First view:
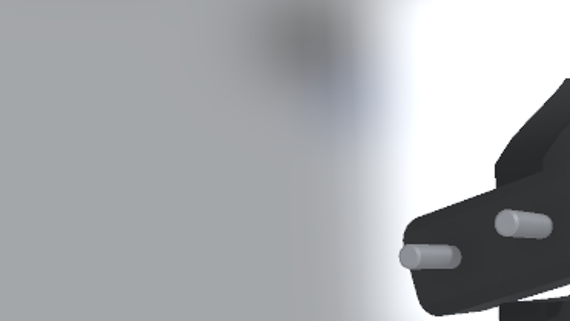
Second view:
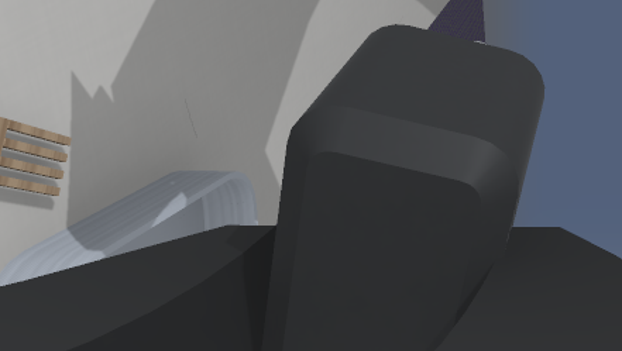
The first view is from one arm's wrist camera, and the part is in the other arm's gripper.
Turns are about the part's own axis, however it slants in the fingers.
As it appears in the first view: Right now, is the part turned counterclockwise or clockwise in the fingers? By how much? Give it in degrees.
15 deg counterclockwise
